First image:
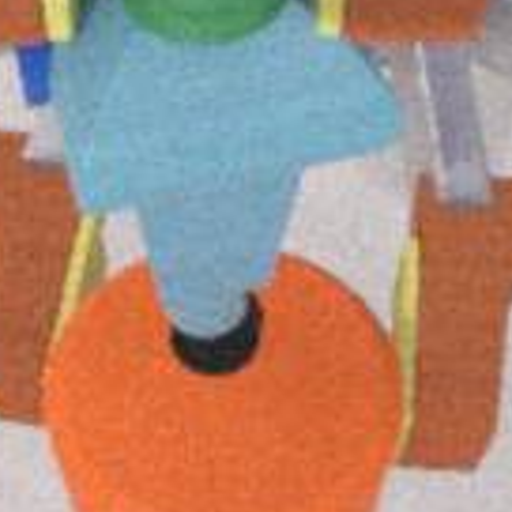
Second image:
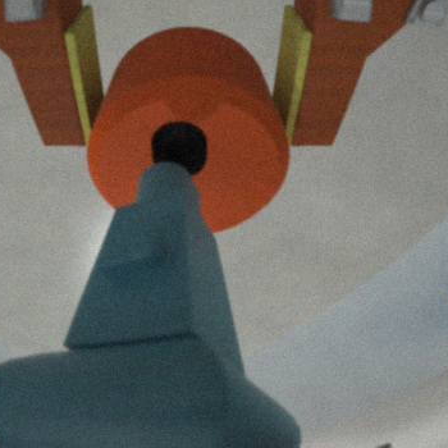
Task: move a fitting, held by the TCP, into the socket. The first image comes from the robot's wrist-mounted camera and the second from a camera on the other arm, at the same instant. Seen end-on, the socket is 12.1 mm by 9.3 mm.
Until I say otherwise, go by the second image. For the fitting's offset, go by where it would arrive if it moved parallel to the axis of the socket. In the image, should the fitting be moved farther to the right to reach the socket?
Yes
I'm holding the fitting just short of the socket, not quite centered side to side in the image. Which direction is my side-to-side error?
Leftward.
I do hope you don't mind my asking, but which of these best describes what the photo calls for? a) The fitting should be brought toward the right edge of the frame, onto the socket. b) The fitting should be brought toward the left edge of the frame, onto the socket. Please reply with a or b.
a
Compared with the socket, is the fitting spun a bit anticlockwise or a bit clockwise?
anticlockwise
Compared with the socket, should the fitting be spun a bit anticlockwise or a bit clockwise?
clockwise
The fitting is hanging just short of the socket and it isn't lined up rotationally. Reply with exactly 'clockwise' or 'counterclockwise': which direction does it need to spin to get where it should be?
clockwise
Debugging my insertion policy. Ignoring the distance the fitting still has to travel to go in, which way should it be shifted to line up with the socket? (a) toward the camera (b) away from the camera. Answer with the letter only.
a
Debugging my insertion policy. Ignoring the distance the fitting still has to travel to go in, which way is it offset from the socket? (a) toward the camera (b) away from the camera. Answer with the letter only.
b
